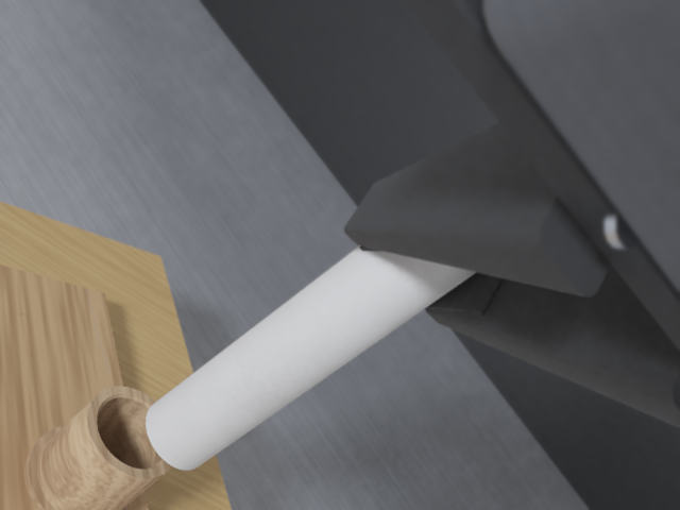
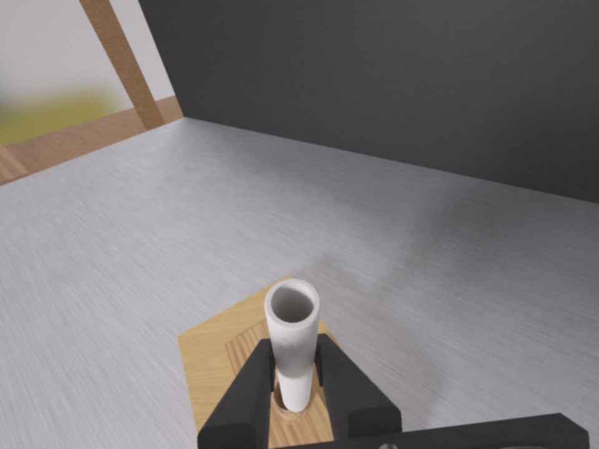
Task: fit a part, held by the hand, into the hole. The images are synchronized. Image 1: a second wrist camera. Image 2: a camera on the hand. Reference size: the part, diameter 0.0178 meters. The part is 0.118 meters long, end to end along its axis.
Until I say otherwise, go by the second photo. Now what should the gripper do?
Tilt the part's rear end 4 degrees to the left, pivoting on its tip. Shift the part 6 mm to the left and 4 mm toward the top of the picture. Then slide it straight in.
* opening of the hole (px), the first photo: [134, 430]
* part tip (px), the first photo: [176, 434]
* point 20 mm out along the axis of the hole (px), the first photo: [186, 383]
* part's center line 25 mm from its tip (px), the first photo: [253, 378]
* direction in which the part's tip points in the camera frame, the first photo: [-0.75, 0.58, 0.32]
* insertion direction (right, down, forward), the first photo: [-0.70, 0.63, 0.35]
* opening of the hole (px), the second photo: [288, 391]
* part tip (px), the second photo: [296, 394]
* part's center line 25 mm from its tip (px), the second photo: [295, 384]
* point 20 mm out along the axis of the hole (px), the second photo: [284, 384]
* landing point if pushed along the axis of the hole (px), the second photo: [297, 398]
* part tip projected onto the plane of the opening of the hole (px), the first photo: [152, 455]

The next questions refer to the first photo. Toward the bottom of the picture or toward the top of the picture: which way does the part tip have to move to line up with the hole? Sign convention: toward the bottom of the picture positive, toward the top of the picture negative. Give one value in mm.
-7

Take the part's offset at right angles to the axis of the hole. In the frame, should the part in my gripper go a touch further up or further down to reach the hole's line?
up
